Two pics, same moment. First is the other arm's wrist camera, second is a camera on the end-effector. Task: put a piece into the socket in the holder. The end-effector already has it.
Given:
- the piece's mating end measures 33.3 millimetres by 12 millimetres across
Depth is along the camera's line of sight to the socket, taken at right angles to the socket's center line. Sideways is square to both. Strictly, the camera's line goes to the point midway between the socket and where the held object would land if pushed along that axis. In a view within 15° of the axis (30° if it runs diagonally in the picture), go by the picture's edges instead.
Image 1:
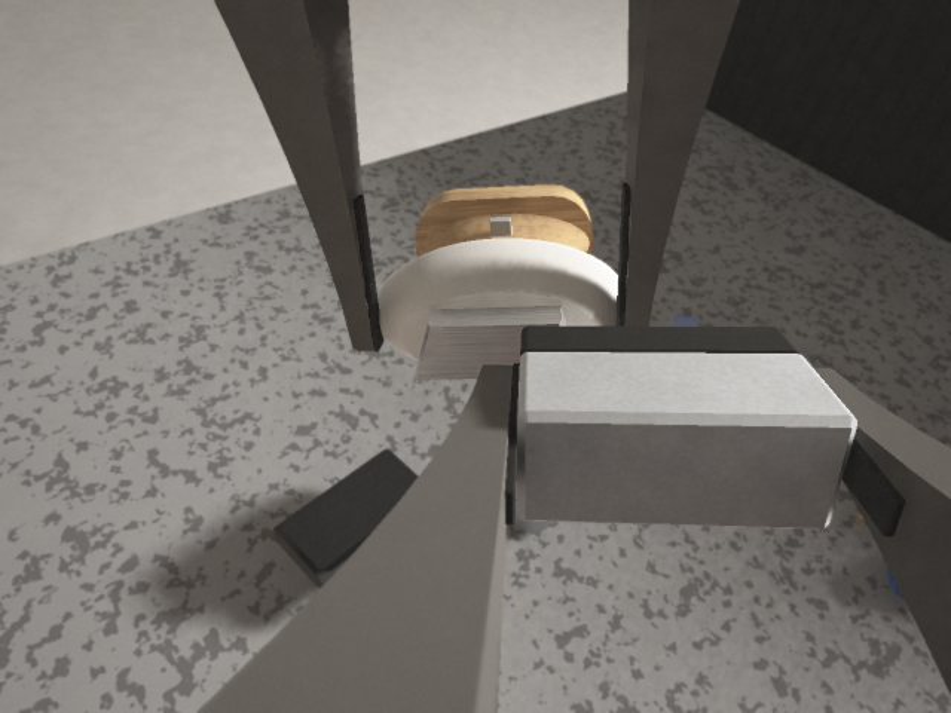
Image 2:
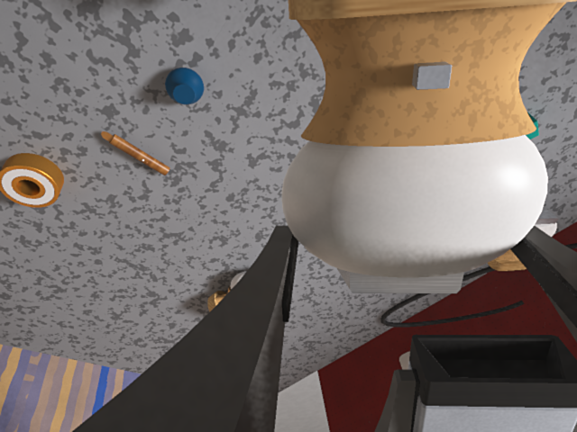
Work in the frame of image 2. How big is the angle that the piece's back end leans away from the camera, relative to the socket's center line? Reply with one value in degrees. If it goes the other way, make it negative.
-4
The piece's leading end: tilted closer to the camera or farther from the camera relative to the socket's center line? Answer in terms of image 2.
farther
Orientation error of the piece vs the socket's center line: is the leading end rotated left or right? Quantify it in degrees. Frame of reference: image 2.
1 deg left
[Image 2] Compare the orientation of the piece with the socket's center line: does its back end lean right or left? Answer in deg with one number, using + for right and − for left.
1
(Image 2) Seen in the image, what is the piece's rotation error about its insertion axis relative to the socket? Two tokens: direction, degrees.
clockwise 2
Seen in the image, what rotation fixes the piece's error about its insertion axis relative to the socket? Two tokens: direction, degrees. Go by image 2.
anticlockwise 2
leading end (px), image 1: (495, 352)
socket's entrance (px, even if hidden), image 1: (644, 375)
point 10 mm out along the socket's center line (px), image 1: (635, 348)
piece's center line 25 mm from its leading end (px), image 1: (499, 298)
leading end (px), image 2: (399, 278)
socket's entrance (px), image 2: (495, 357)
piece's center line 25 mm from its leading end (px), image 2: (408, 185)
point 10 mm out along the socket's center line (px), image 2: (503, 326)
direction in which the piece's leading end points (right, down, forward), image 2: [0.07, 0.86, 0.51]
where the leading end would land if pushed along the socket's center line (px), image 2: (393, 340)
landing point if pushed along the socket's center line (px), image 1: (488, 405)
